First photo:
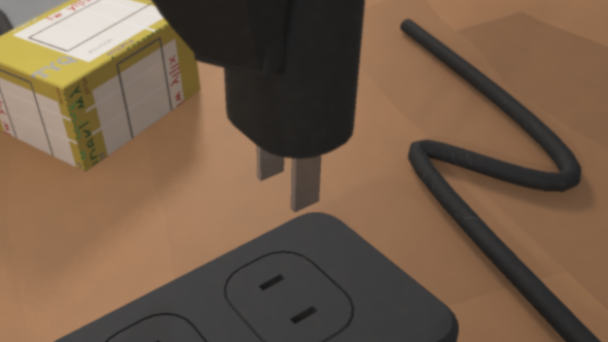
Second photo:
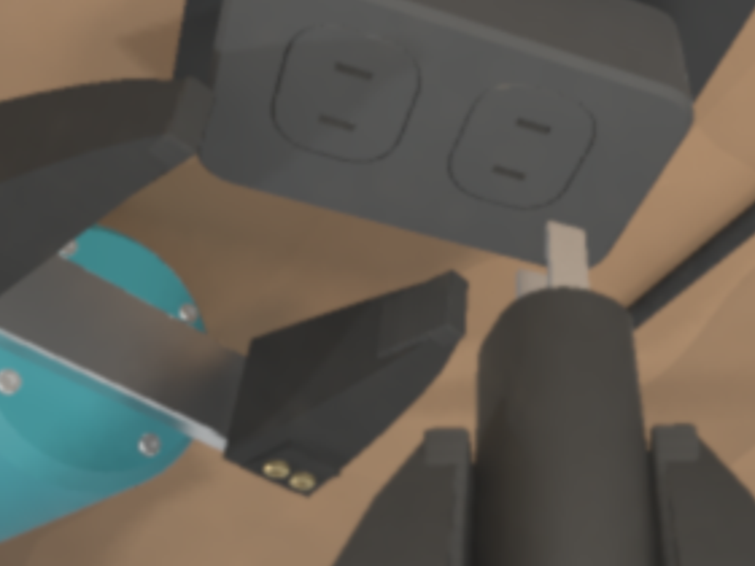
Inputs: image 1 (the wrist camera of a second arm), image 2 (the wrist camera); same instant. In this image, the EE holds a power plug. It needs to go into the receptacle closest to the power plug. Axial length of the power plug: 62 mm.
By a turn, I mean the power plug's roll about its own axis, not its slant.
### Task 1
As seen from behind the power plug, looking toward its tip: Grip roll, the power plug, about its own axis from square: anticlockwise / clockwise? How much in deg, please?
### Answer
Clockwise, 24°
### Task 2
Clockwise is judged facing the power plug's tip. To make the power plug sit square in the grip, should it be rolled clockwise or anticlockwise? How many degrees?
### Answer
Clockwise, 24°
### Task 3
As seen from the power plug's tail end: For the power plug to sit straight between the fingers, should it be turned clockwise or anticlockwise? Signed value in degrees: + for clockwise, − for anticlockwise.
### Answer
-24
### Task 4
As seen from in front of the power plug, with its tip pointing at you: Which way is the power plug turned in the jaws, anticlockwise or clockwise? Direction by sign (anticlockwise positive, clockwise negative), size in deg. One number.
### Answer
+24
